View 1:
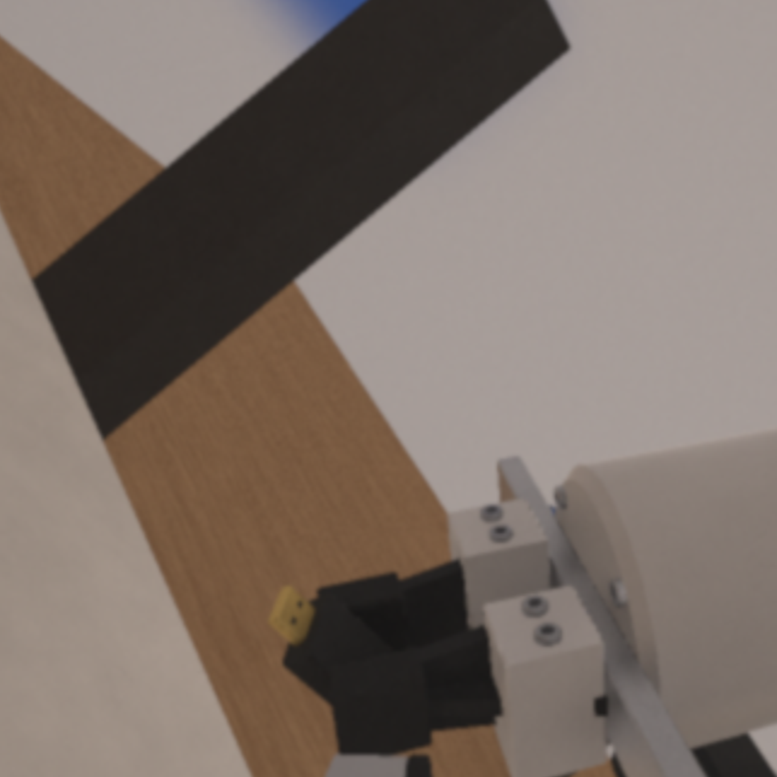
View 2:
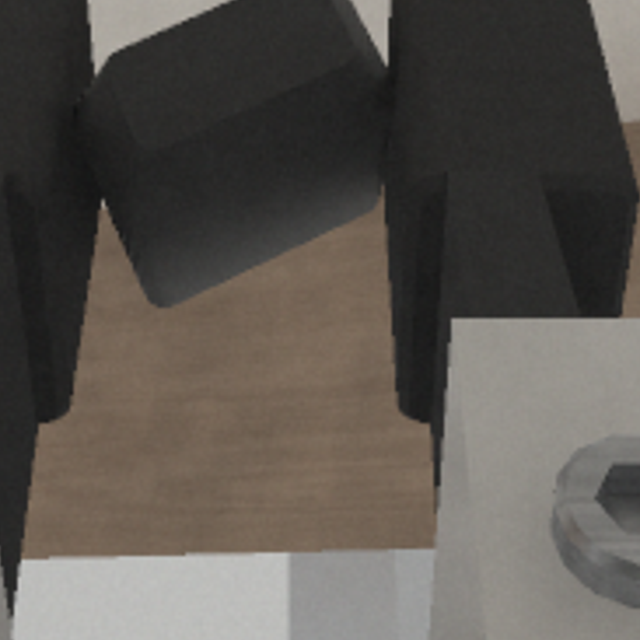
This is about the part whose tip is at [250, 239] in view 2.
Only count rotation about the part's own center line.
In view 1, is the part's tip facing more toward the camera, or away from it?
toward

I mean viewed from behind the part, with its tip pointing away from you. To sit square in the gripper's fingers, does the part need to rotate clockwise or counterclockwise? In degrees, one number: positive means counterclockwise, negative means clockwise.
-26

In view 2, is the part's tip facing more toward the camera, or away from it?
away

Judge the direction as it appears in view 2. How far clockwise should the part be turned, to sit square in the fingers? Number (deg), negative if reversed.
+26
